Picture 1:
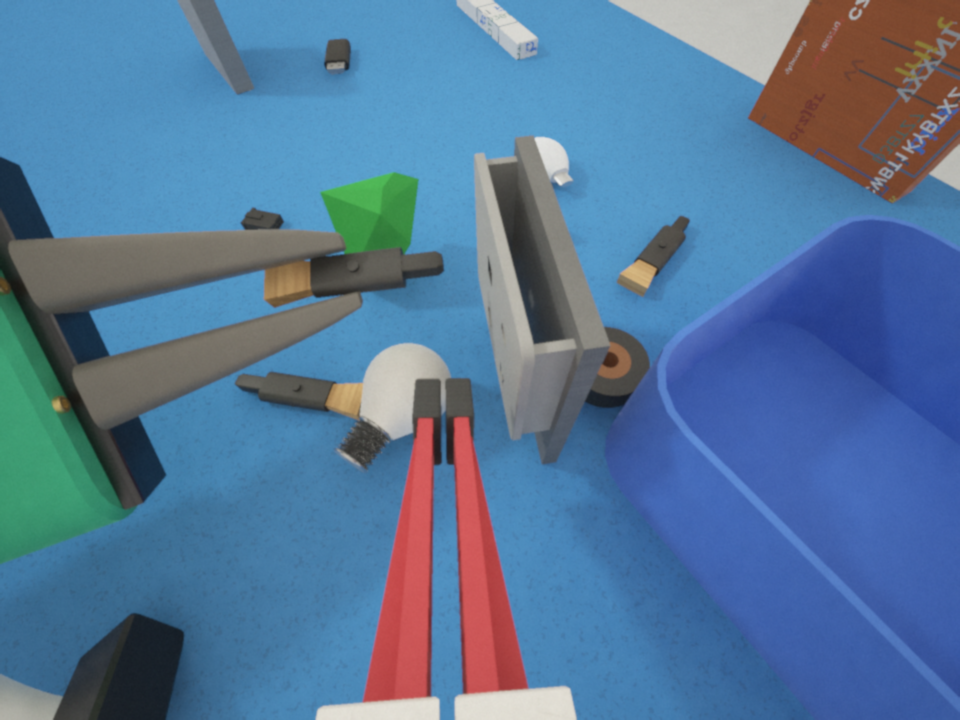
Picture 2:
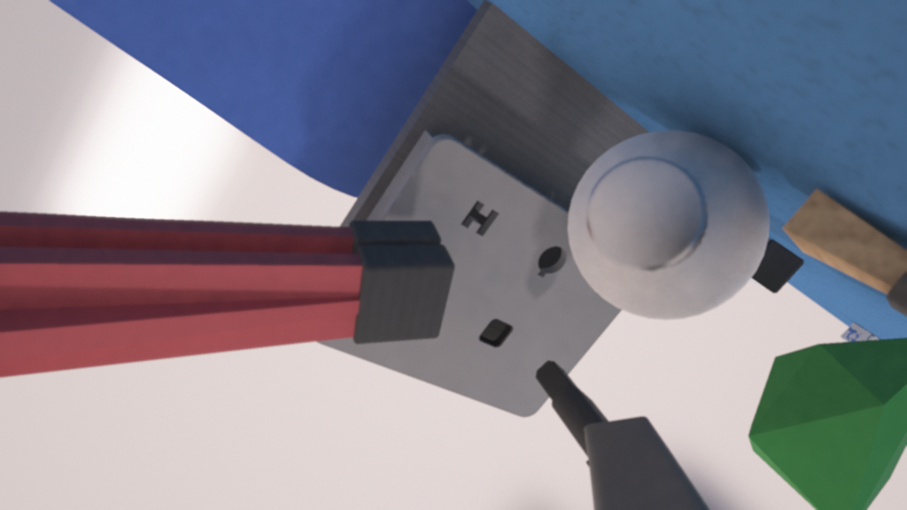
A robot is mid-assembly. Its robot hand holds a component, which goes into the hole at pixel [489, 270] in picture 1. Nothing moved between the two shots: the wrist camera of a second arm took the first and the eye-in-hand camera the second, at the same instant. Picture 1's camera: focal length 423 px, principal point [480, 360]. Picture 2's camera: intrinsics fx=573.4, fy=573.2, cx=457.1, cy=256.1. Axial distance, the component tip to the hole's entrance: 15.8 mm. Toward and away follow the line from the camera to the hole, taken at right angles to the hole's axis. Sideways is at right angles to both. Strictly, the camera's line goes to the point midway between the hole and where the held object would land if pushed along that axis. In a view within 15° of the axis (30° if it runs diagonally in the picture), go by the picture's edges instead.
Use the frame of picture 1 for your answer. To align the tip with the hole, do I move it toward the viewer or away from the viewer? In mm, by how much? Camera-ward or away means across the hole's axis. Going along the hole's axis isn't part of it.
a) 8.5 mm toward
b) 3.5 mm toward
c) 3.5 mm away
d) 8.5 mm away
a
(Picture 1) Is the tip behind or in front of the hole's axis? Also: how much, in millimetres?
Behind, 8.5 mm
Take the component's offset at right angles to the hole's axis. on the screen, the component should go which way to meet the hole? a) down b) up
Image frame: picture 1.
a
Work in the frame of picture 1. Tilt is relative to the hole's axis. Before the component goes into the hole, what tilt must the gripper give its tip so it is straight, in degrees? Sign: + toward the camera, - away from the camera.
-3°
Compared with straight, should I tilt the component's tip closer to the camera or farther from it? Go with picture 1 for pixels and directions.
Farther from the camera.
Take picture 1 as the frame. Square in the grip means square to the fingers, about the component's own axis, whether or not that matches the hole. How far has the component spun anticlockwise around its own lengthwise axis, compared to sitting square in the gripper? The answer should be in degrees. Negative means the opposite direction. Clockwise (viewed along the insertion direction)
29
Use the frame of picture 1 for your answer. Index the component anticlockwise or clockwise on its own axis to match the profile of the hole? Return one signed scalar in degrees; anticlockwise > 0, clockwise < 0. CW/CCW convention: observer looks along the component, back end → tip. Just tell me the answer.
14
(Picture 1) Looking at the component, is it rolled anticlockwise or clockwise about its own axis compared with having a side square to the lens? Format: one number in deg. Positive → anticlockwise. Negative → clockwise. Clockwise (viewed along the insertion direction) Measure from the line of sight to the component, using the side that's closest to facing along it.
29
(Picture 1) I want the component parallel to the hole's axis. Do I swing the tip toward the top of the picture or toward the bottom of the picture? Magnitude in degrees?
Up, 1°
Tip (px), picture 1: [443, 262]
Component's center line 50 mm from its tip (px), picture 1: [307, 278]
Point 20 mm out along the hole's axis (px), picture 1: [433, 278]
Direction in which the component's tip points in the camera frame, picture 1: [0.99, -0.12, 0.00]
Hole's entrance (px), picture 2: [496, 333]
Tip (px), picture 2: [546, 369]
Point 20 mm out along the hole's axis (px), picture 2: [521, 376]
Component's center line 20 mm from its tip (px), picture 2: [583, 418]
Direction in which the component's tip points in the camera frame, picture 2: [-0.34, -0.46, 0.82]
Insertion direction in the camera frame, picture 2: [-0.28, -0.47, 0.84]
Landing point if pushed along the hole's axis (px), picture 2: [524, 336]
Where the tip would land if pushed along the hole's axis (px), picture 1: [485, 257]
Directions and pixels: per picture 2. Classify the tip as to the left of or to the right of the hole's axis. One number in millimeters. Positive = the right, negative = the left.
6.8
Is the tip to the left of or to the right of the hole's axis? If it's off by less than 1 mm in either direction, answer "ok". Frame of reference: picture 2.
Right
